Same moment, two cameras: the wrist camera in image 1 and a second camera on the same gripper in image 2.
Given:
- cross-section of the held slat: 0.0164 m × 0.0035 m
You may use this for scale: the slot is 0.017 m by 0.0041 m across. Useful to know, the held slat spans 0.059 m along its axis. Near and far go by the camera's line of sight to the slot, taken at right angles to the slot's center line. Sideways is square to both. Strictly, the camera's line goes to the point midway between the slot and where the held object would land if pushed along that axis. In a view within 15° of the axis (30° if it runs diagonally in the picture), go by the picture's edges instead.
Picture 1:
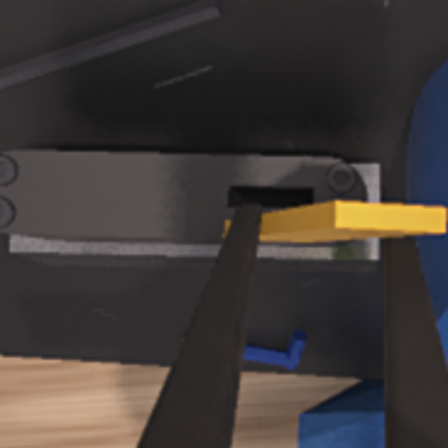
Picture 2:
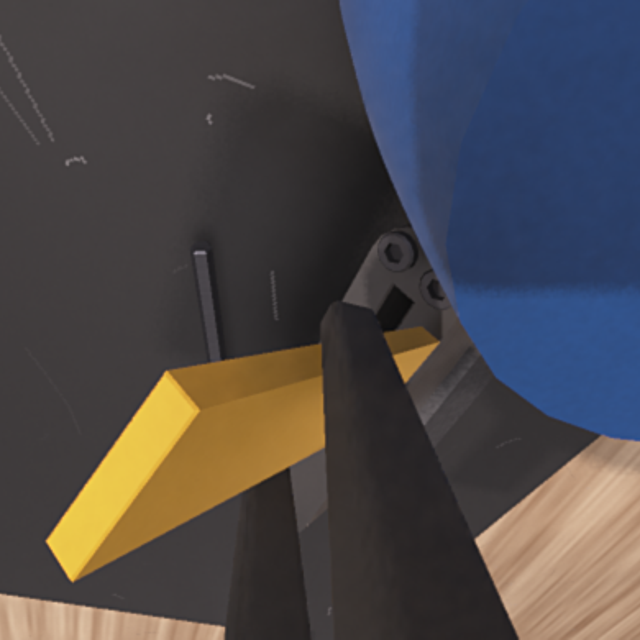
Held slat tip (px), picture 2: (397, 374)
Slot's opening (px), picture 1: (270, 196)
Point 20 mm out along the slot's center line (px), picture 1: (259, 185)
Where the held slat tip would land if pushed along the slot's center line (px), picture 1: (268, 233)
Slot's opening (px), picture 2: (379, 330)
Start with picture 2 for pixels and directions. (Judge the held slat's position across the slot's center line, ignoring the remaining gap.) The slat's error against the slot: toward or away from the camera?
Toward
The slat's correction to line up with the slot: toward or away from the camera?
Away
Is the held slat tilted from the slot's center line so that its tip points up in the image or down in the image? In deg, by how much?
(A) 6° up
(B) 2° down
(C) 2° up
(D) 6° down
D
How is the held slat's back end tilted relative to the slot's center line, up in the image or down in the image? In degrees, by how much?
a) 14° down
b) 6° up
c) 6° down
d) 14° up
b
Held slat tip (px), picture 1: (265, 231)
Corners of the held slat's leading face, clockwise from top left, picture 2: (421, 326), (440, 342), (372, 421), (356, 405)
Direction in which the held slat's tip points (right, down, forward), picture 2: [0.48, 0.07, 0.88]
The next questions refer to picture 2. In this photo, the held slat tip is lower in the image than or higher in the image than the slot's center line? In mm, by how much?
Lower, 7.1 mm
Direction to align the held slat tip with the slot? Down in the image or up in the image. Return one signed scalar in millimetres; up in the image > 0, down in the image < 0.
7.1
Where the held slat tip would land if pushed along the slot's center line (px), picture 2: (412, 363)
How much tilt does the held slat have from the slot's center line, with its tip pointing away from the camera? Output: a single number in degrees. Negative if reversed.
22
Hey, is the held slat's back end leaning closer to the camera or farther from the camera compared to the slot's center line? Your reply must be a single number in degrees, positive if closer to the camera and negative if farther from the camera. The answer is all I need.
22
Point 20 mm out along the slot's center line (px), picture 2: (299, 378)
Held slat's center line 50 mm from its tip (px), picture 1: (365, 220)
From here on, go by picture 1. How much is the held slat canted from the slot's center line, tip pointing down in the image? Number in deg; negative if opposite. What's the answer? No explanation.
-1
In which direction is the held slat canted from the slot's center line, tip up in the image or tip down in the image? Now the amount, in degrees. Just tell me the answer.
Up, 1°
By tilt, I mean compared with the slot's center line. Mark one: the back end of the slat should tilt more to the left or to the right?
left
